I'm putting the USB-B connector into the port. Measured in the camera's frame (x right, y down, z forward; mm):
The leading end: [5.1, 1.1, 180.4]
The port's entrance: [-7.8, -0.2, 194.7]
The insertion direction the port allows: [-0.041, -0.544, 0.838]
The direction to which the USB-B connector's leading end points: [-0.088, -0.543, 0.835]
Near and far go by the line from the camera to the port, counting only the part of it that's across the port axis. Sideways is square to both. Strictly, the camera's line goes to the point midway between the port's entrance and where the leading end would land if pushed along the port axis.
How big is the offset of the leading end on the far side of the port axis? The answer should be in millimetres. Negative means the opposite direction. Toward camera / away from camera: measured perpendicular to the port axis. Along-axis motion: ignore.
-6.1
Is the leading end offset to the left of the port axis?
No
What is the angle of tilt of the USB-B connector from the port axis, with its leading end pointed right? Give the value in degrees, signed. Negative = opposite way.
-3
